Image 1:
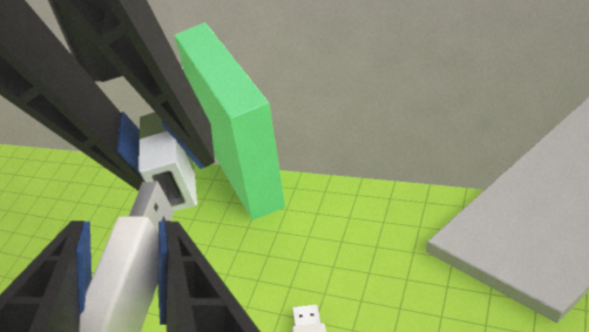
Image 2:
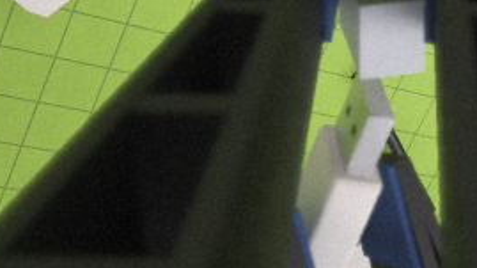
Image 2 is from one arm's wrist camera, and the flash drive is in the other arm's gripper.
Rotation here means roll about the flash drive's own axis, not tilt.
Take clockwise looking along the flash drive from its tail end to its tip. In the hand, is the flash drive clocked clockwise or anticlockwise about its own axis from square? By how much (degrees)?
anticlockwise, 24°

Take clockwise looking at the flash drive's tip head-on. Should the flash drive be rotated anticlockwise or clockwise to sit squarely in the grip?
anticlockwise

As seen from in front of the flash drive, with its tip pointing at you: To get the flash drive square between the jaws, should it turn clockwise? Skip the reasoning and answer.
no

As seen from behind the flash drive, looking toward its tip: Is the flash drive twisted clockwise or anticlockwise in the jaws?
anticlockwise

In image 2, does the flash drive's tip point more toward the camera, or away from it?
toward
